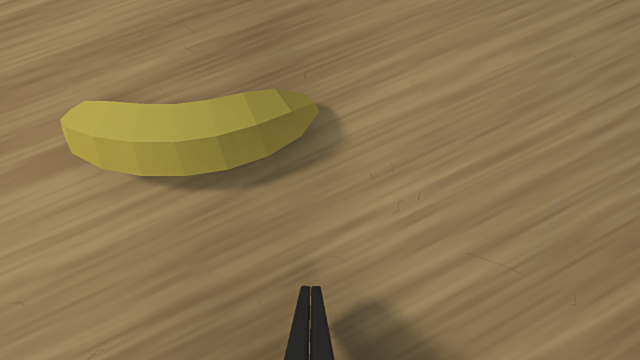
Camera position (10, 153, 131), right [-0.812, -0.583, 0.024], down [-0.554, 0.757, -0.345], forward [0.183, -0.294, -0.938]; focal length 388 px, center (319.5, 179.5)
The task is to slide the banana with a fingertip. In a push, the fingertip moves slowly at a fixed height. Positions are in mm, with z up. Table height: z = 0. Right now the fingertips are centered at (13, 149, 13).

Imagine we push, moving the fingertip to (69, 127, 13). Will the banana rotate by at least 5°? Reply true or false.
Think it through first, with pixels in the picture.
The push goes from (310, 303) to (211, 143).
In the picture, it goes mostly up.
The center of mass is at (187, 132).
The push's line passes right of the center of mass.
Pushing up, right of the center of mass, turns it counterclockwise.
Answer: true
